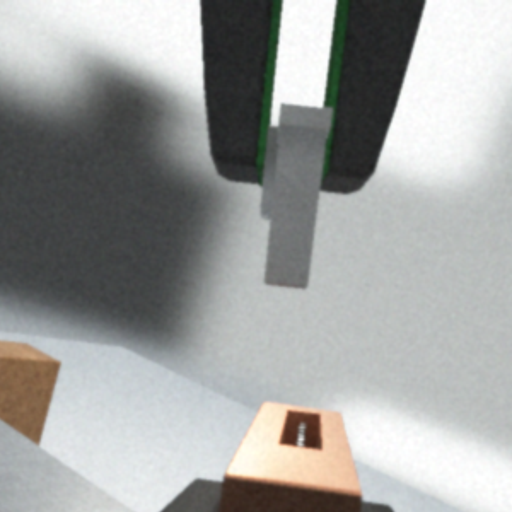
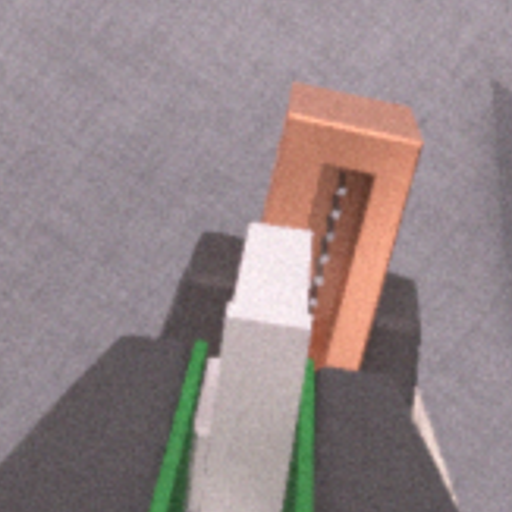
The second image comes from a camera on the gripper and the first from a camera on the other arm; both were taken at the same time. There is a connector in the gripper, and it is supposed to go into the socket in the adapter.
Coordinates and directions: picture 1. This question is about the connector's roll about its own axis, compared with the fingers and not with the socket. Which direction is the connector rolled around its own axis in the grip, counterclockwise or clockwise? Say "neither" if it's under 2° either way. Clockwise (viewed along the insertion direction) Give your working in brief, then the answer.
Across its leading end, its midline runs from (264, 283) to (301, 287)
Square in the fingers, that would run from (264, 283) to (301, 287)
So it's rolled about 0°
So: neither

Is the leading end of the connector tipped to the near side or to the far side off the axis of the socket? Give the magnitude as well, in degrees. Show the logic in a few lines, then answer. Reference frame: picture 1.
Leading end at (283, 285)
10 mm back along its center line: (291, 206)
If it were straight, that would be at (292, 207)
The difference has a component of 0.6 px to the near side
At about 1.39 px/mm, that's 0.6 / 1.39 = 0.4 mm
Its back end leans asin(0.4 / 10) = 2° that way, so its leading end points to the far side
So: 2° to the far side

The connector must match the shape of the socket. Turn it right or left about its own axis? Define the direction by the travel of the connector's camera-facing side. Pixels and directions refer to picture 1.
Left

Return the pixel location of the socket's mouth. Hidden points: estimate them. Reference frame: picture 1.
(302, 426)

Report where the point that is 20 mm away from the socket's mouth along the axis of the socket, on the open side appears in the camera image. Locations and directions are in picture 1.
(321, 280)

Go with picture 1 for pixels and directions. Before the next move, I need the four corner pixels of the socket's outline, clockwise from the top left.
(287, 409), (320, 413), (322, 450), (277, 444)

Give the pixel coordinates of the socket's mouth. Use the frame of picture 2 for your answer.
(321, 275)

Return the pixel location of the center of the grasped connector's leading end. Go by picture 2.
(263, 349)

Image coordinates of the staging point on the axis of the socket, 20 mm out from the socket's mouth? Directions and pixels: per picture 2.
(321, 365)

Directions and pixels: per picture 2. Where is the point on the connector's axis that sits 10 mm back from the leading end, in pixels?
(254, 413)

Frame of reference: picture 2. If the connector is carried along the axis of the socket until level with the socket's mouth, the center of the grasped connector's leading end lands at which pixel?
(273, 267)

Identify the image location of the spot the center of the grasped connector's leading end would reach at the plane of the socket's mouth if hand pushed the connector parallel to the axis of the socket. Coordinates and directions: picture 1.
(267, 423)
